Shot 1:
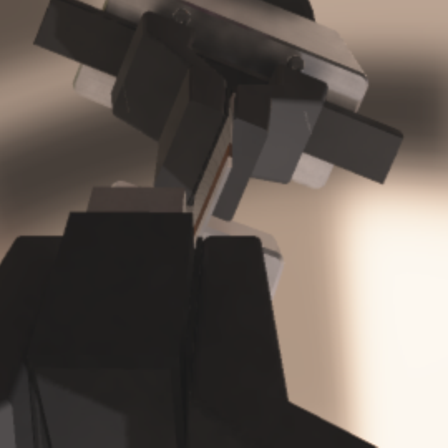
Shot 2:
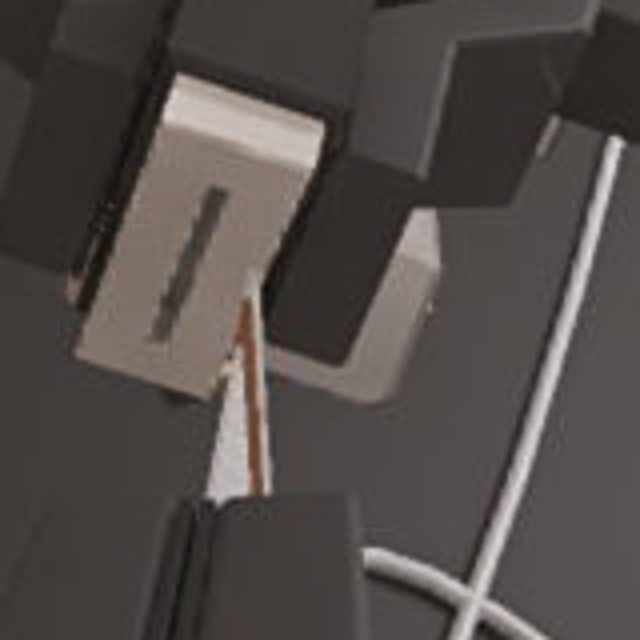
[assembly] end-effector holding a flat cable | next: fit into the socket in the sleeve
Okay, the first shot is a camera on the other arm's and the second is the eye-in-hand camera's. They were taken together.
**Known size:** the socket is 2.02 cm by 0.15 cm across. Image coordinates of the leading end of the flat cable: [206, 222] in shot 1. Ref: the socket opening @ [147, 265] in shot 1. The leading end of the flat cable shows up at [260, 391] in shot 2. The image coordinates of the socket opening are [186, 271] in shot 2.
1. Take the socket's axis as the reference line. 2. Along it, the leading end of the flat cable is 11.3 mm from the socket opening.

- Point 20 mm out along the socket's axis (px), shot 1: [164, 160]
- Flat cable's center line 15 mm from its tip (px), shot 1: [210, 181]
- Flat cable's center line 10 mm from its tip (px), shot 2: [246, 478]
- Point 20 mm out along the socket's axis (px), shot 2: [116, 502]
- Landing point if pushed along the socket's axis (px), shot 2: [290, 267]
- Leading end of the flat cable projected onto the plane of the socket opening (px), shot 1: [201, 287]
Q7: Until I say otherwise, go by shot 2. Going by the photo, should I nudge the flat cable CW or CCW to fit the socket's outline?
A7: Nudge it 22° CW.
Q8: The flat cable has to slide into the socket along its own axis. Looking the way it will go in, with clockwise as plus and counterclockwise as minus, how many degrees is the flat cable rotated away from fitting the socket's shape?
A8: -22°
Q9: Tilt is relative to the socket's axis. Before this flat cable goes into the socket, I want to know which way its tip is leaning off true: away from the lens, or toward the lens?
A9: Away from the lens
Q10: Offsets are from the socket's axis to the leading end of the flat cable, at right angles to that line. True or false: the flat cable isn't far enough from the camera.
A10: True
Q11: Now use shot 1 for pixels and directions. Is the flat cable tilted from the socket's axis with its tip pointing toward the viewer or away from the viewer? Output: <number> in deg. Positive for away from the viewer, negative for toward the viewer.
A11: -22
